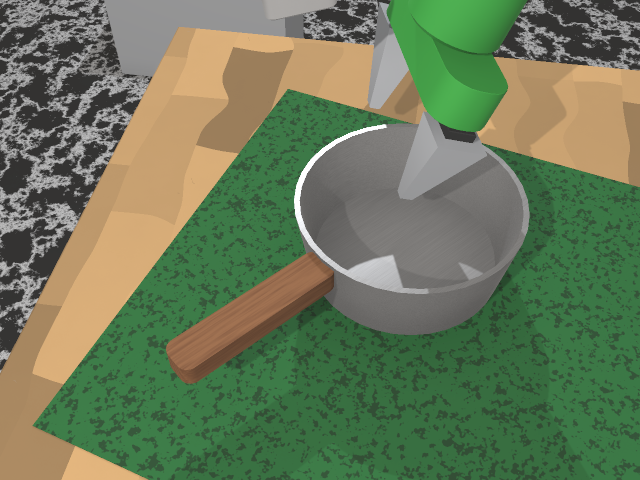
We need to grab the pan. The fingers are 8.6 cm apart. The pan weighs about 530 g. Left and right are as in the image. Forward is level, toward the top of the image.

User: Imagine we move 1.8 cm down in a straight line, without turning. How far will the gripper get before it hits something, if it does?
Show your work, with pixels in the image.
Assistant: Path of the gripper's tip: (387, 148) to (386, 167)
Height above the table: 3.7 cm to 1.9 cm
Nothing is in the way.
Answer: All the way
